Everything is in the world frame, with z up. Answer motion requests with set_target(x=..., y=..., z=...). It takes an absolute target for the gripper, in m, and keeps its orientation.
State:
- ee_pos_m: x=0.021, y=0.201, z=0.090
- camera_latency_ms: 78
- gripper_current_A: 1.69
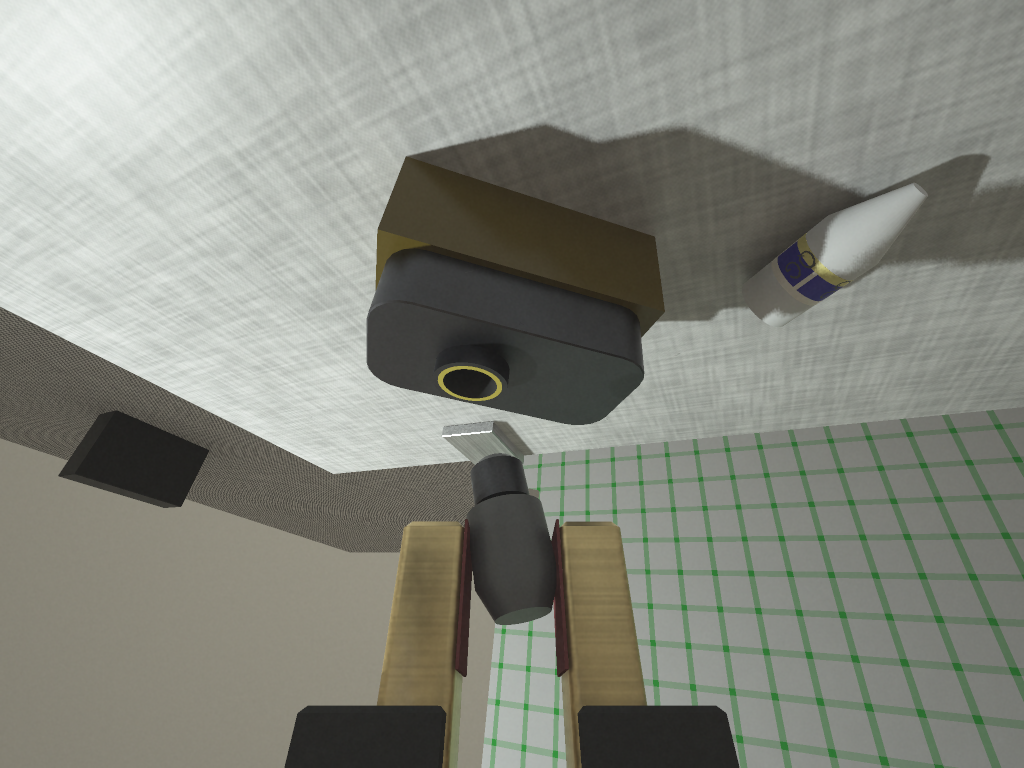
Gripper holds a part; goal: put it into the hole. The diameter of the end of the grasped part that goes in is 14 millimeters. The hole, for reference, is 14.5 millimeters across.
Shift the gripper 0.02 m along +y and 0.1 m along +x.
set_target(x=0.121, y=0.221, z=0.090)
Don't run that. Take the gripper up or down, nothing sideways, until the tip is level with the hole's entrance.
set_target(x=0.021, y=0.201, z=0.073)
